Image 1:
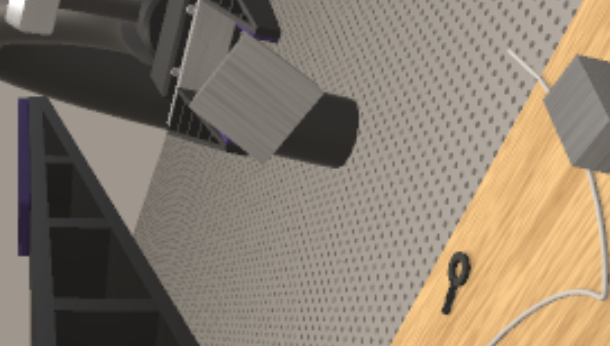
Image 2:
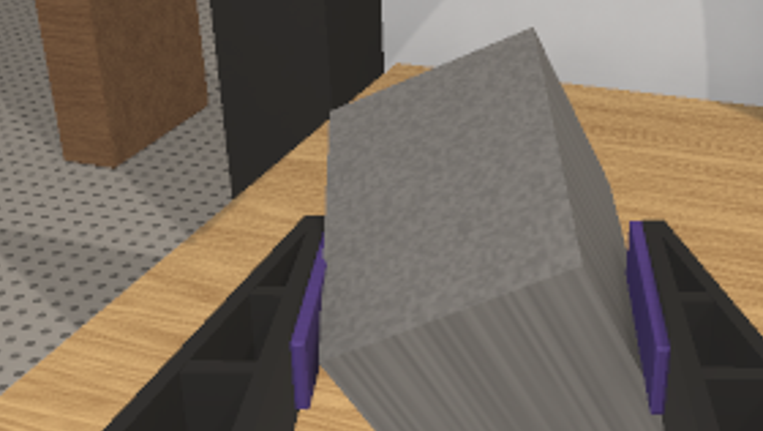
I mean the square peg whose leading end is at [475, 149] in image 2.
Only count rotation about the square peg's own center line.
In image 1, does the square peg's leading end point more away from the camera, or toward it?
toward

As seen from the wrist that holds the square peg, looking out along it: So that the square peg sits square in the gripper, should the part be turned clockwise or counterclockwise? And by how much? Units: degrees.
clockwise, 24°

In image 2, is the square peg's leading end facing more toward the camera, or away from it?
away
